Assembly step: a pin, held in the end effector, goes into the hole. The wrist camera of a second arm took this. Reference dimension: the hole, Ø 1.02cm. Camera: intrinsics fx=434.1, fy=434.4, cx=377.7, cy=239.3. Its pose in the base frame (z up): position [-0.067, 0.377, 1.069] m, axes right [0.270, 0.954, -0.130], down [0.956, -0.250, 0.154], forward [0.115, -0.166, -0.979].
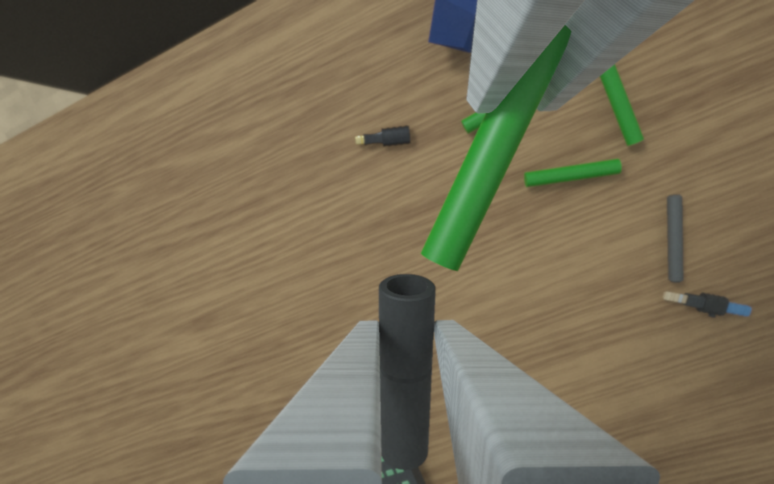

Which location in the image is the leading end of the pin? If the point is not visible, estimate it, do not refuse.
x=439, y=261
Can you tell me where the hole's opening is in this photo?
x=407, y=285
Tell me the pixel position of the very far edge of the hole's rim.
x=408, y=276
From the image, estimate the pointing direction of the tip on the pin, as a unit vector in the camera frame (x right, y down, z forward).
[-0.41, 0.90, 0.14]
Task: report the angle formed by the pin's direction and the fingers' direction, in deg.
41°
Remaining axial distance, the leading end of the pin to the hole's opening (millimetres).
6.3 mm
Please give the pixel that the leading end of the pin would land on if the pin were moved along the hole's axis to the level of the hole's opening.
x=438, y=285
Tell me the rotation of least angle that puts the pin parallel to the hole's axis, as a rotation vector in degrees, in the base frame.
[9, 13, 22]
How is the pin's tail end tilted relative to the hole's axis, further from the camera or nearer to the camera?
further
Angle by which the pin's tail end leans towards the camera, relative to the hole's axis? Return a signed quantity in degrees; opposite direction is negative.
-15
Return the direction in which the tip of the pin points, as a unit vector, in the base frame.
[0.77, -0.64, 0.05]
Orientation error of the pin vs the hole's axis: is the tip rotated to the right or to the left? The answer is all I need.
left
